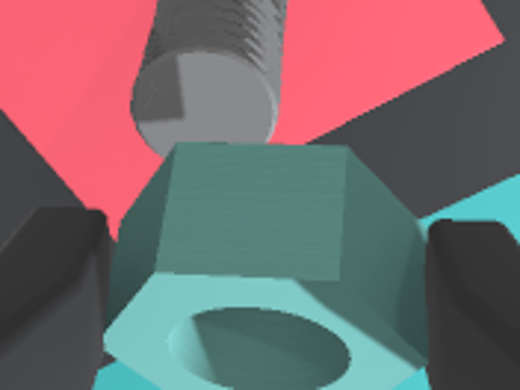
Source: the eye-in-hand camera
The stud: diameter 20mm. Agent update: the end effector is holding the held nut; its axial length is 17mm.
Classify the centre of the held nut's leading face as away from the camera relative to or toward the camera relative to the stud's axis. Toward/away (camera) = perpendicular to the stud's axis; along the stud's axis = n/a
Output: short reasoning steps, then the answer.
Leading end at (272, 224), stud at (203, 113)
Gap along the axis ≈ 18.1 mm
Pushed straight on, it lands at (278, 142)
Its miss has a component of 20.0 px away from the camera
Scale that way ≈ 6.44 px/mm
Offset = 20.0 / 6.44 = 3.1 mm
Answer: away
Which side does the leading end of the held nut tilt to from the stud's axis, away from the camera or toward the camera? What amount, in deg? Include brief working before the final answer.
Leading end at (272, 224)
10 mm back along its center line: (264, 297)
If it were straight, that would be at (268, 277)
The difference has a component of 23.6 px away from the camera
At about 6.89 px/mm, that's 23.6 / 6.89 = 3.4 mm
Its back end leans asin(3.4 / 10) = 20° that way, so its leading end points toward the camera
Answer: toward, 20°
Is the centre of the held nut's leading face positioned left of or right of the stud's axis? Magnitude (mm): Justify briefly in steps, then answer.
Leading end at (272, 224), stud at (203, 113)
Gap along the axis ≈ 18.1 mm
Pushed straight on, it lands at (278, 142)
Its miss has a component of 77.4 px right
Scale that way ≈ 7.6 px/mm
Offset = 77.4 / 7.6 = 10.2 mm
Answer: right, 10.2 mm
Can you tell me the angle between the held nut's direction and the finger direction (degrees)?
35°
